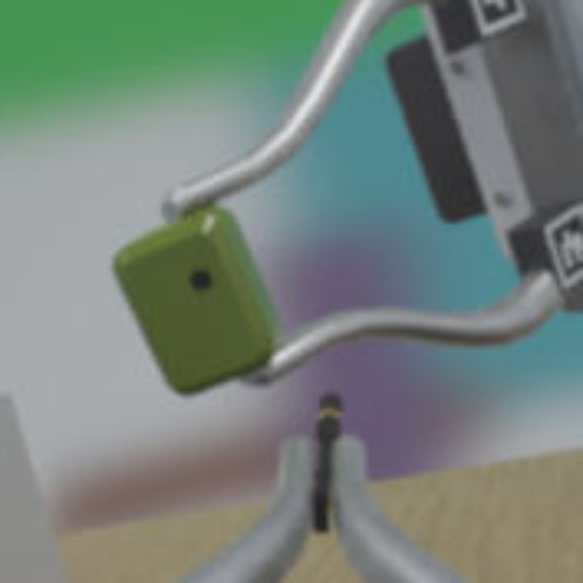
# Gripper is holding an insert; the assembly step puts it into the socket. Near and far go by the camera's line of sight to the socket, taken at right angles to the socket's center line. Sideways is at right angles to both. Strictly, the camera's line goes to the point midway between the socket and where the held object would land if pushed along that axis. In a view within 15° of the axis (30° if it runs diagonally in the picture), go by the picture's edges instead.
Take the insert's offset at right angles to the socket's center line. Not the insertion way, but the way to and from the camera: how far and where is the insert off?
10 mm too far from the camera
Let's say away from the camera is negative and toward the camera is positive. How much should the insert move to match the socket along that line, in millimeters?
+10 mm
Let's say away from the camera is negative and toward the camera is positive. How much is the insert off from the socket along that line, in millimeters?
-10 mm
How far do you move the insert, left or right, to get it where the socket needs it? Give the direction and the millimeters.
27 mm left
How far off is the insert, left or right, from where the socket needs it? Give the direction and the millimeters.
27 mm right
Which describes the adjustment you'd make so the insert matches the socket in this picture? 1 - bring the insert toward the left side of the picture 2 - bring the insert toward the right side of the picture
1
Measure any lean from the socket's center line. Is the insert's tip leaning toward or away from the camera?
It's leaning toward the camera.
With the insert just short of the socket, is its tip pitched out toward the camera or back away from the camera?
Out toward the camera
